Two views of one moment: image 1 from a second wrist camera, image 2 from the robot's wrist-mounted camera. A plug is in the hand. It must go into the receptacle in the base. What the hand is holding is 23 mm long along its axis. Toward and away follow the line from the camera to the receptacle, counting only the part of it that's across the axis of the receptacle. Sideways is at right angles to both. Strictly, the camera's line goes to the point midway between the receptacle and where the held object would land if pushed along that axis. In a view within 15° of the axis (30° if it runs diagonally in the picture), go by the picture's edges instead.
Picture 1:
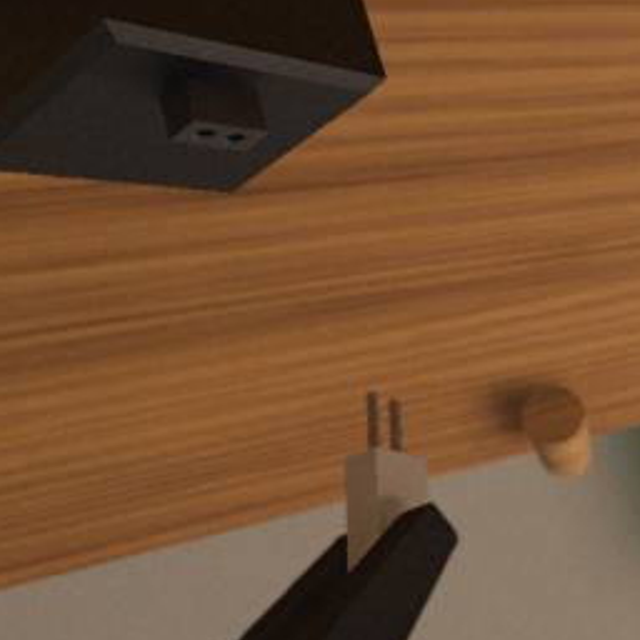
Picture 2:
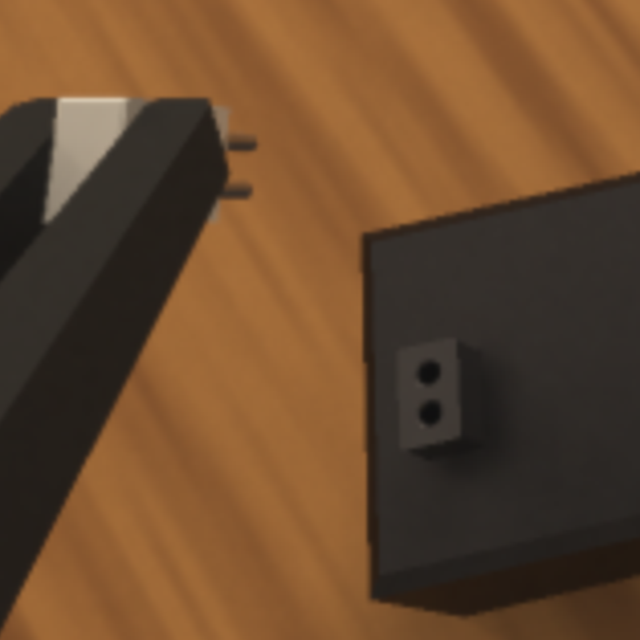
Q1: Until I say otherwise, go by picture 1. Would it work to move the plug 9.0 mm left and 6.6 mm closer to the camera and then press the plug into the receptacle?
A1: No. Swing the plug's tail end 11° right and 9° farther from the camera, pivoting on its tip. Roll it 13° counterclockwise, as seen from its tail end. Then make that move, and guide it straight in.
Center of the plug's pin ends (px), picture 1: (383, 397)
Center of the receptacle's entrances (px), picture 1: (220, 136)
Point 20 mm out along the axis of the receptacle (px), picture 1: (263, 289)
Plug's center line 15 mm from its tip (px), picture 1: (388, 511)
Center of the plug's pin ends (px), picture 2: (246, 166)
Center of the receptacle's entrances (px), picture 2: (428, 393)
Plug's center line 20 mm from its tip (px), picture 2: (104, 161)
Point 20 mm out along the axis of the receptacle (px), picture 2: (331, 350)
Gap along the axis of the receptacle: 34.4 mm
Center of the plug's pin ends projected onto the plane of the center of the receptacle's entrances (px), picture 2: (423, 269)
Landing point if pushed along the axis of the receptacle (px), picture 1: (310, 148)
